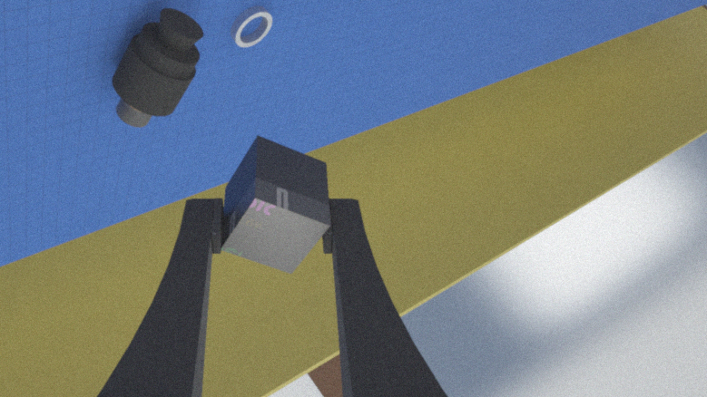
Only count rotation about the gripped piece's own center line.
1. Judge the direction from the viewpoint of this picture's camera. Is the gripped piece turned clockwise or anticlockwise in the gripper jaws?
Clockwise
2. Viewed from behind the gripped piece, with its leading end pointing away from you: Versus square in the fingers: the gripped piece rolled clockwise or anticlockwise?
Clockwise
